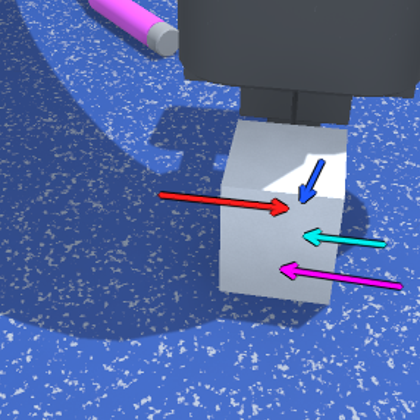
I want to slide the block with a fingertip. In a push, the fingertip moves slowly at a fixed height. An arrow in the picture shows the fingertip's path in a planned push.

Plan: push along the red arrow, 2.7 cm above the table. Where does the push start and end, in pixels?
From (161, 195) to (285, 208)

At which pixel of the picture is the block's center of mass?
(282, 210)

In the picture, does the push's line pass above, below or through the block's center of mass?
Through it

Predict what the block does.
It slides along with almost no turn.
